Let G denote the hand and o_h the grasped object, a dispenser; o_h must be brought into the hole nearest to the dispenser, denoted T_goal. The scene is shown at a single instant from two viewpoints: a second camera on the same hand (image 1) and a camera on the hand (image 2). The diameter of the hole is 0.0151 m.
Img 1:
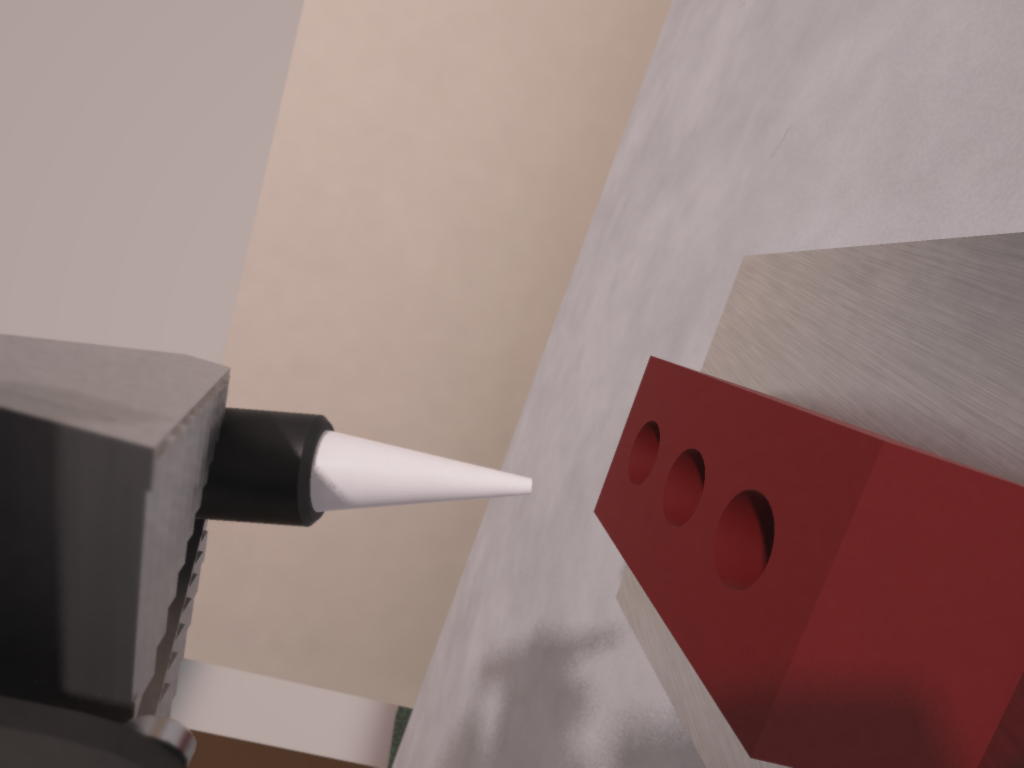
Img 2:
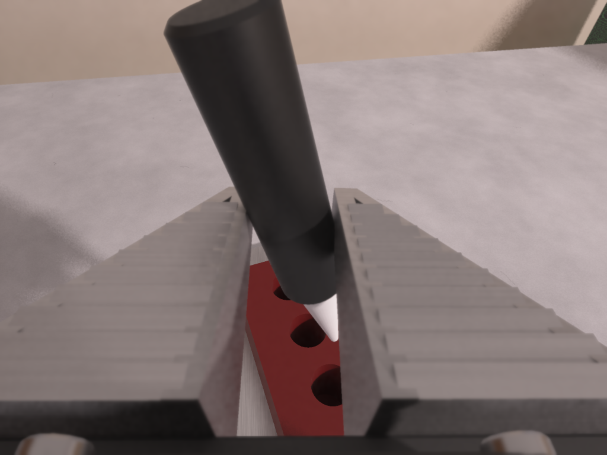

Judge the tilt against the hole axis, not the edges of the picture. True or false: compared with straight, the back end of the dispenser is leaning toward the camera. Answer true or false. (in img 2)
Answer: true
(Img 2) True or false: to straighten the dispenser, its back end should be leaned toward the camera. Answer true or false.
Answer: false
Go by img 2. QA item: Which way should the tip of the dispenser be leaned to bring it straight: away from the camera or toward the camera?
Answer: The tip should be leaned 4° toward the camera.
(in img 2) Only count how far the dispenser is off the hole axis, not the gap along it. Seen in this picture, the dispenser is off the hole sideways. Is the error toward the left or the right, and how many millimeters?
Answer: Toward the left, 2 mm
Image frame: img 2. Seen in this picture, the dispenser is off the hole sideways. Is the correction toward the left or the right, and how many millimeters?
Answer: Toward the right, 2 mm
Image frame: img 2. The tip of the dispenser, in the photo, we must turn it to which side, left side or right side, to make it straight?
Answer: left
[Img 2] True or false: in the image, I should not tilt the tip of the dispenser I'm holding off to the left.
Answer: False
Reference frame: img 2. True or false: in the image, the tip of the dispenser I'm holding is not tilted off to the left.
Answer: True
